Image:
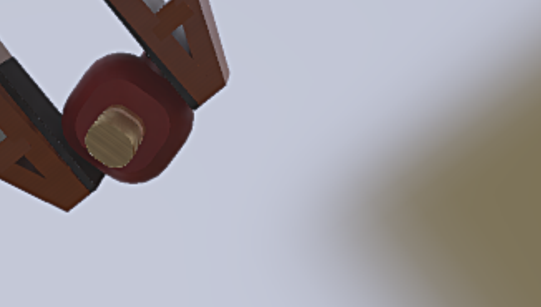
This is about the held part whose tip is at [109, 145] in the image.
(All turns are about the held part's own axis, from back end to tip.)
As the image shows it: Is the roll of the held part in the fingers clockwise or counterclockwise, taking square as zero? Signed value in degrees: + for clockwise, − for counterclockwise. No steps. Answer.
-15

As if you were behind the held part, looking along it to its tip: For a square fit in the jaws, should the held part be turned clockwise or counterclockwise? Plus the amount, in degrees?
15° counterclockwise
